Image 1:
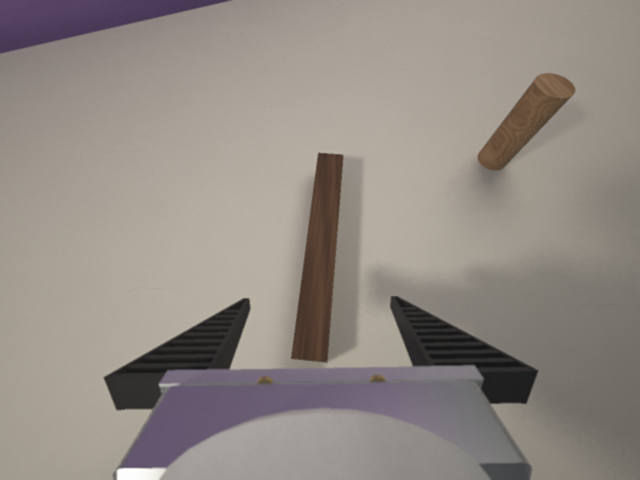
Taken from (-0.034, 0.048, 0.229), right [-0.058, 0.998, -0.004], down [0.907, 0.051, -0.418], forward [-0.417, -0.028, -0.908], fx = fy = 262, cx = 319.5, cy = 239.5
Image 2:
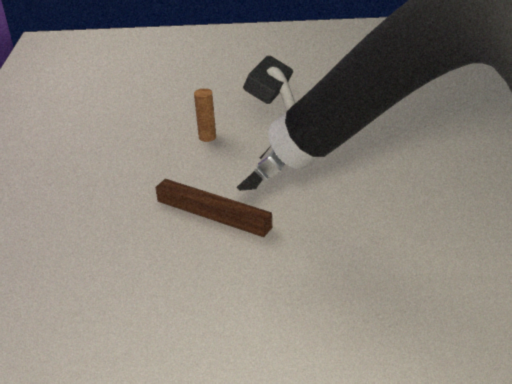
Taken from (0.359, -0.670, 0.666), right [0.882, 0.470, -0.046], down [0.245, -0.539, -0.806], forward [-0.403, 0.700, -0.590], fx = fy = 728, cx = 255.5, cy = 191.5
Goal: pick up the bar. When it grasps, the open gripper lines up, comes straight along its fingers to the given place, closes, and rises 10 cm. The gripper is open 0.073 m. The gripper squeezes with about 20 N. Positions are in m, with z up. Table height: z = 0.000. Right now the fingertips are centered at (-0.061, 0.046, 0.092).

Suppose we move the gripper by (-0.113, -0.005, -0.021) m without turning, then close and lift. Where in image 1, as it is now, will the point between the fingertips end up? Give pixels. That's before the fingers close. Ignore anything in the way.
(322, 160)

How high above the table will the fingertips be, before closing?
0.071 m

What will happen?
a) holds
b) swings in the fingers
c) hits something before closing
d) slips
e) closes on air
e
